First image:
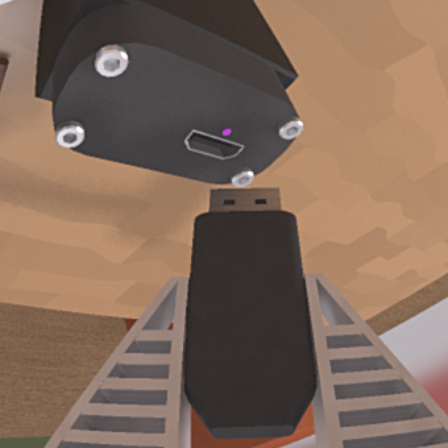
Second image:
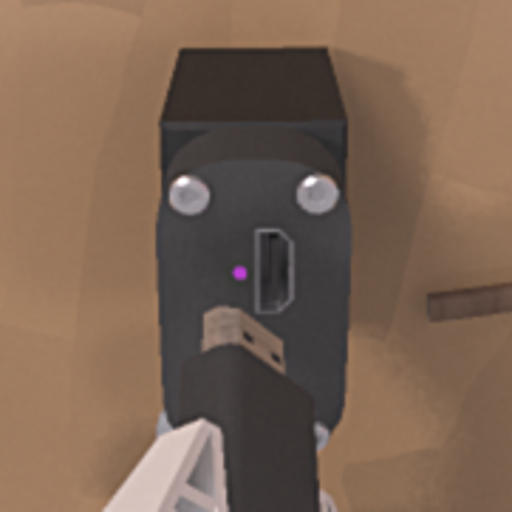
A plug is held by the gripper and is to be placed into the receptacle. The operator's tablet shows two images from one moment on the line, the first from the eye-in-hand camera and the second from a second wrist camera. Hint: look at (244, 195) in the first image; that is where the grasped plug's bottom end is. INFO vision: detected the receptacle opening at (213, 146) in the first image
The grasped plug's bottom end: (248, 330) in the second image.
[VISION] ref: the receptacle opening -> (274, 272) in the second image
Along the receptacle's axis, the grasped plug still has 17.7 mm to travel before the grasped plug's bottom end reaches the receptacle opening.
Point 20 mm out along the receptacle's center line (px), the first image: (237, 215)
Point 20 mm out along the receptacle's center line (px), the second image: (276, 338)
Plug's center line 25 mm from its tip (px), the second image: (249, 482)
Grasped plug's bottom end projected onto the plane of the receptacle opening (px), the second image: (249, 272)
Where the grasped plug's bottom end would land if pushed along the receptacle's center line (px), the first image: (222, 135)

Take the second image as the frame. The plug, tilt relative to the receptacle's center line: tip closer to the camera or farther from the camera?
Closer

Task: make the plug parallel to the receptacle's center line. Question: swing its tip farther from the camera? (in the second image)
Yes

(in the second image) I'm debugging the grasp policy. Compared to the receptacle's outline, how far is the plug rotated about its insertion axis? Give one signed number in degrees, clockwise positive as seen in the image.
-38°

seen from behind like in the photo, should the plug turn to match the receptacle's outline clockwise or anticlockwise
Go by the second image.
clockwise

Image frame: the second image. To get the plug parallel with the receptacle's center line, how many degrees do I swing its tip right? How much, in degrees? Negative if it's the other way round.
0
